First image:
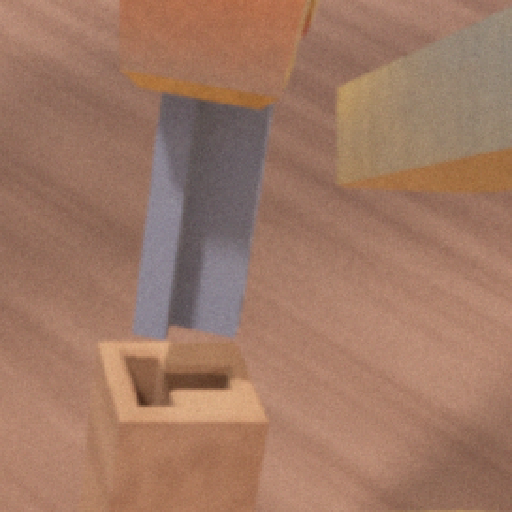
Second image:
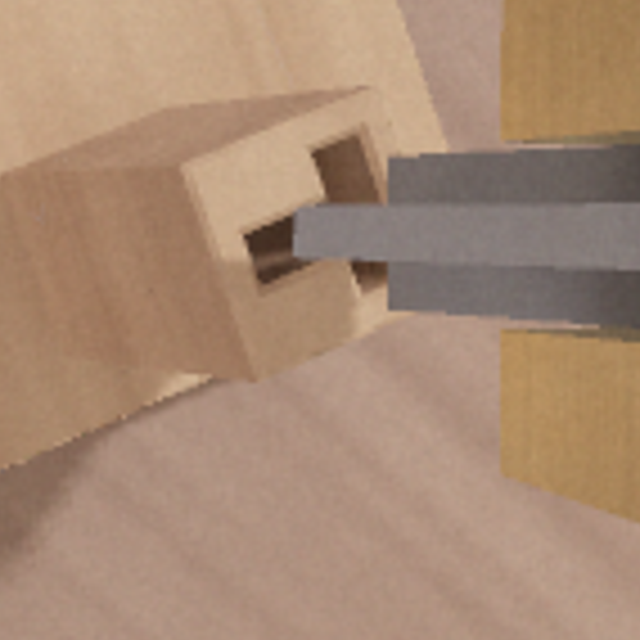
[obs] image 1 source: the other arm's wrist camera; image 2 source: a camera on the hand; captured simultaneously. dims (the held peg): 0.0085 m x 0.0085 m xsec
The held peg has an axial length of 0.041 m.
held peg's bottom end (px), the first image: (189, 321)
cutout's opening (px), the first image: (181, 377)
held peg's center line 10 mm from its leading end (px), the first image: (204, 218)
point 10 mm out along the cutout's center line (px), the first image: (195, 278)
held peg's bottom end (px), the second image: (364, 232)
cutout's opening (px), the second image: (321, 232)
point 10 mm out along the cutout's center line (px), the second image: (399, 233)
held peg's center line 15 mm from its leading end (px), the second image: (495, 234)
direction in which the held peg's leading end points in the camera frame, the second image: [-0.36, 0.02, 0.93]
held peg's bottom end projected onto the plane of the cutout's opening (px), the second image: (320, 232)
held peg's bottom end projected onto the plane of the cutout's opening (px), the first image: (181, 377)
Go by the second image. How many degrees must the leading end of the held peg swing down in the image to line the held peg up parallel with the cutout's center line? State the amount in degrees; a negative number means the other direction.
0.1
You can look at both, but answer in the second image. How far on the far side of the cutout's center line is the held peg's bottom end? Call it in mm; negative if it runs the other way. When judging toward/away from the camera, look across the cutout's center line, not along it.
0.0
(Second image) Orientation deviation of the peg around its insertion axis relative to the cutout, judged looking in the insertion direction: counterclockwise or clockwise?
clockwise
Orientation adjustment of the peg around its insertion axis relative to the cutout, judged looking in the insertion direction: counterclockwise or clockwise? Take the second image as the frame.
counterclockwise
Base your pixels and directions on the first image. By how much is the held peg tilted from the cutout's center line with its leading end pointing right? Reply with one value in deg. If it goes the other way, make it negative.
-0.1
